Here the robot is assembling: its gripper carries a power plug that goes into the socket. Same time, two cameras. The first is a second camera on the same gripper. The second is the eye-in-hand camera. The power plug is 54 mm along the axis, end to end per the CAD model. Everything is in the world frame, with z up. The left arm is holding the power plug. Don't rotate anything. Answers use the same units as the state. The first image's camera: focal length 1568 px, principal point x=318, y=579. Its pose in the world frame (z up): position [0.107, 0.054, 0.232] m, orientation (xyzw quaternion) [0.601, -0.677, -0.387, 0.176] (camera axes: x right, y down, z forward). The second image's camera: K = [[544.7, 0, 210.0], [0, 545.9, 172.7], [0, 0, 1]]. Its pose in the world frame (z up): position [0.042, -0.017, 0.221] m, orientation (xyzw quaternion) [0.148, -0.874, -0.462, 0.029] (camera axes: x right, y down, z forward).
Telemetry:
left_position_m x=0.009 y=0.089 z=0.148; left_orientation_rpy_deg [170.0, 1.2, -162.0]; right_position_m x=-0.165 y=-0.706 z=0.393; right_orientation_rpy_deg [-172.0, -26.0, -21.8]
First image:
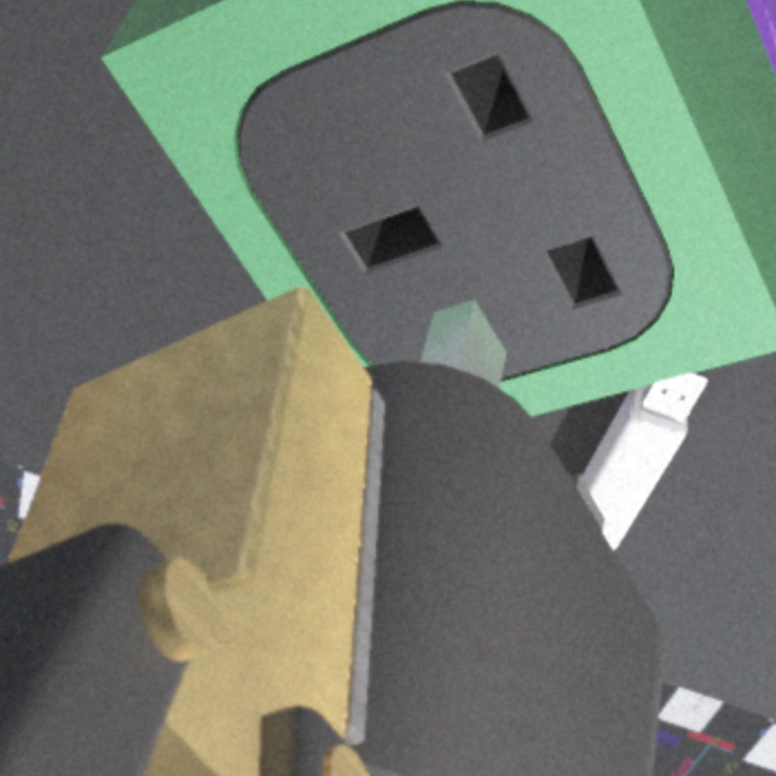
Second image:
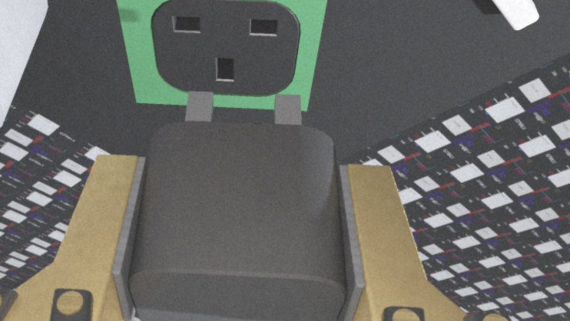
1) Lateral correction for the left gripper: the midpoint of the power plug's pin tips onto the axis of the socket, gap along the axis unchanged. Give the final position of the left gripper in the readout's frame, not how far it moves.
x=0.016 y=0.091 z=0.148
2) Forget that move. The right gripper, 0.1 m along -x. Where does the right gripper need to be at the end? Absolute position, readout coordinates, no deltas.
x=-0.265 y=-0.706 z=0.393
